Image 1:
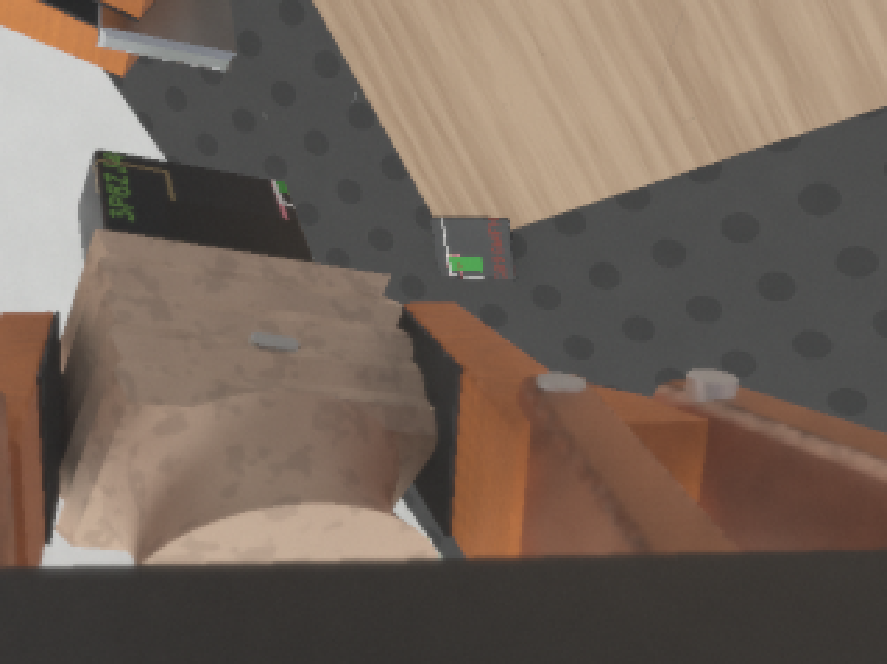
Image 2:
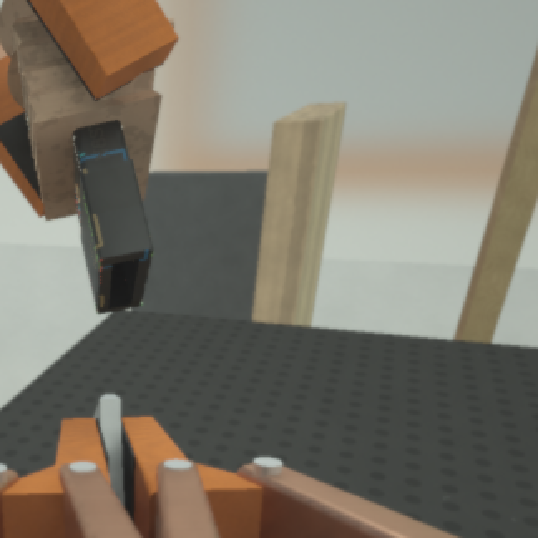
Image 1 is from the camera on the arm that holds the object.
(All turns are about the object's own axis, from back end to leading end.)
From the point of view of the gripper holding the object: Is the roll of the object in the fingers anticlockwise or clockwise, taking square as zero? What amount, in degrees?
clockwise, 17°
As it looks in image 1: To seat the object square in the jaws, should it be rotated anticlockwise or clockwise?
anticlockwise
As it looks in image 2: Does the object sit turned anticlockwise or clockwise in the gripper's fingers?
anticlockwise
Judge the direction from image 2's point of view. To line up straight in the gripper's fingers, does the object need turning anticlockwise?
no
